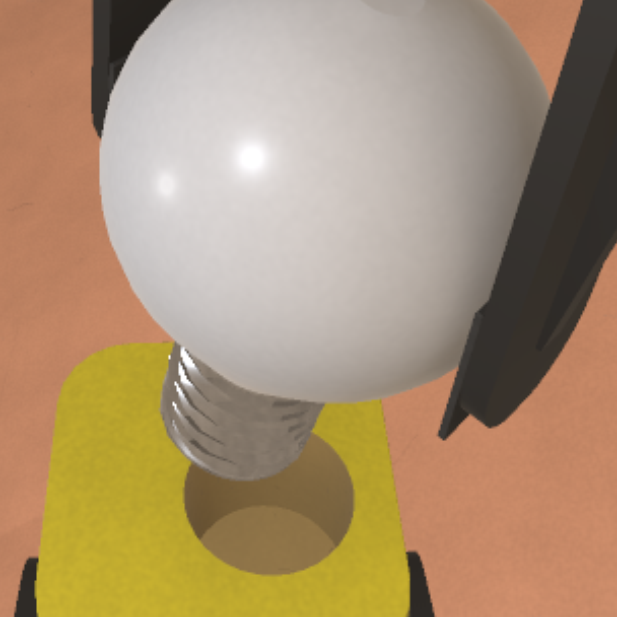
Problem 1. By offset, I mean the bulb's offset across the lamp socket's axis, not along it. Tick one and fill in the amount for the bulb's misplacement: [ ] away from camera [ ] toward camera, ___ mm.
Away from camera, 5.1 mm
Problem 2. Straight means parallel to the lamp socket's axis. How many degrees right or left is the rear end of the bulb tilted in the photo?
12° right.
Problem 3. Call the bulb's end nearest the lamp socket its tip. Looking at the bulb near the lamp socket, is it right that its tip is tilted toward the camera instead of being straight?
No
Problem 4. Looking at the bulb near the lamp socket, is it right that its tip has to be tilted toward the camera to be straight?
Yes
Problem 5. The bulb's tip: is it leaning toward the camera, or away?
away
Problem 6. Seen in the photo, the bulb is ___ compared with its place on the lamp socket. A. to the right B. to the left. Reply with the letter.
B
